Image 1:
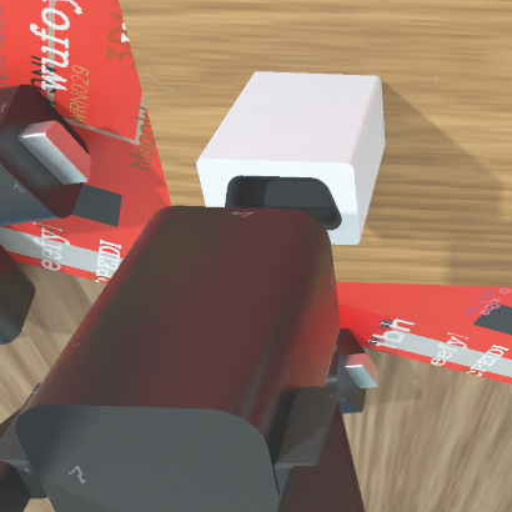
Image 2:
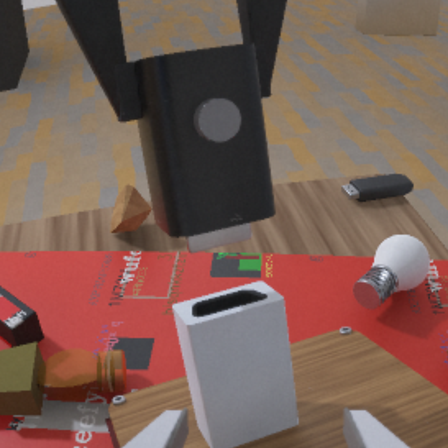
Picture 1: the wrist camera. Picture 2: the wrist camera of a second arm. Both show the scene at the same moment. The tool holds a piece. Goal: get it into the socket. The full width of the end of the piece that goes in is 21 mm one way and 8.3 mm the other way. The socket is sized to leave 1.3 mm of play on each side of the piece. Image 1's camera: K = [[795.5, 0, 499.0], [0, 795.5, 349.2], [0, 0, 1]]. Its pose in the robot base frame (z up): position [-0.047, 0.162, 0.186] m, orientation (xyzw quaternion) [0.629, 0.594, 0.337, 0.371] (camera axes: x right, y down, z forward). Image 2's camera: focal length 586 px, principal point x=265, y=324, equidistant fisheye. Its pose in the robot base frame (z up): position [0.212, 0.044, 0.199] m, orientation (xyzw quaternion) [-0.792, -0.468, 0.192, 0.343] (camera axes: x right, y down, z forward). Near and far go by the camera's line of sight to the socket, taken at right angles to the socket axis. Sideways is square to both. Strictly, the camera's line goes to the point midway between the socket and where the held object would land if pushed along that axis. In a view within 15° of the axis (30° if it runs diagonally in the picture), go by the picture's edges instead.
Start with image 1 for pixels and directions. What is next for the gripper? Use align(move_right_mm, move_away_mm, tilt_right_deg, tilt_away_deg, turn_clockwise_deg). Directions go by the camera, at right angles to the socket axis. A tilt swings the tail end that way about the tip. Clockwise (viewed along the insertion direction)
align(-0.1, -0.3, 0, 0, 0)

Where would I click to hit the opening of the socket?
x=281, y=203

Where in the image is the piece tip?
x=259, y=255

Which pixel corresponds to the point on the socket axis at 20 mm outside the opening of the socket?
x=259, y=254

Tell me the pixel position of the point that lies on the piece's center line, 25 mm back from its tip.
x=224, y=335

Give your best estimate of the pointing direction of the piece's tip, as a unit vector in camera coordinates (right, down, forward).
[0.01, -0.64, 0.77]

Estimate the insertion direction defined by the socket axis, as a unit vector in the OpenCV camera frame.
[0.01, -0.64, 0.77]

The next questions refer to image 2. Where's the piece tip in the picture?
x=217, y=243

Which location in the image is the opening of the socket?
x=226, y=301

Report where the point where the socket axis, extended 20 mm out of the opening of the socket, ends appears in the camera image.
x=217, y=243

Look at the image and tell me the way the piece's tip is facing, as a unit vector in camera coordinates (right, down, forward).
[0.12, 0.90, 0.42]

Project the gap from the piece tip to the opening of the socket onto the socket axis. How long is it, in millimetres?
20.0 mm

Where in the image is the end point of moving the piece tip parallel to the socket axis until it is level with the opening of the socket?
x=227, y=302

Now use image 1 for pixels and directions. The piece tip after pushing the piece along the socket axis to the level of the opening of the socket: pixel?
x=281, y=204
